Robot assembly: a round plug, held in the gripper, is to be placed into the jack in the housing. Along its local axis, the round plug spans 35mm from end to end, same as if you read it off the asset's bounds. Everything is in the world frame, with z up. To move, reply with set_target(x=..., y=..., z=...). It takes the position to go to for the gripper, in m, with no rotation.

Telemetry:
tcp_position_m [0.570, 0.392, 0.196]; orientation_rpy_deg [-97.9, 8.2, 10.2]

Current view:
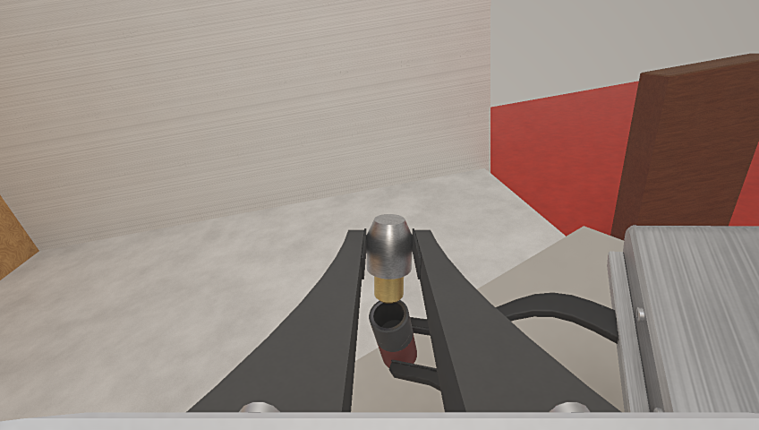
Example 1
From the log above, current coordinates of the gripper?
[0.570, 0.392, 0.196]

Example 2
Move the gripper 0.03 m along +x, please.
set_target(x=0.600, y=0.392, z=0.196)
